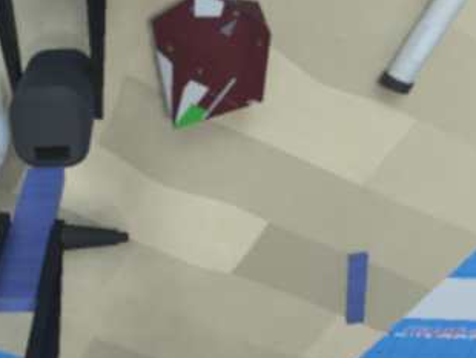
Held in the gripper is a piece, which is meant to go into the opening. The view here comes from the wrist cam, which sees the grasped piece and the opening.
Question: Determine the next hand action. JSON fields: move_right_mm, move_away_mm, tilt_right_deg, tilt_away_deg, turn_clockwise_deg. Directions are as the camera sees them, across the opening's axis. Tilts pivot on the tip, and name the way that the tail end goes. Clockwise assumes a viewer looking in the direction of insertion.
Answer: {"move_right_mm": 0.0, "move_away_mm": 0.0, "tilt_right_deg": 0, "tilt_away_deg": 0, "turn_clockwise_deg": 0}

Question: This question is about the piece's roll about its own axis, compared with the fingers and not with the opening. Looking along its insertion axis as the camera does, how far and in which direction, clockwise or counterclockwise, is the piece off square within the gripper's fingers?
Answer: It's 10° counterclockwise off square in the fingers.

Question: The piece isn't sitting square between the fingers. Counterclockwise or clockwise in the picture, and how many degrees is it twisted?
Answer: Counterclockwise, 10°

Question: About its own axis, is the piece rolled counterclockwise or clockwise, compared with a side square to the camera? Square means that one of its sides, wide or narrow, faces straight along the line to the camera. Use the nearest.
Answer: Counterclockwise
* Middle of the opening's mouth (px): [52, 153]
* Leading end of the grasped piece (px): [46, 173]
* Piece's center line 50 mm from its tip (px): [19, 280]
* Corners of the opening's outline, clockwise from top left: [33, 147], [69, 145], [70, 158], [35, 160]
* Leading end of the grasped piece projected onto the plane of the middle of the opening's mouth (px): [52, 153]
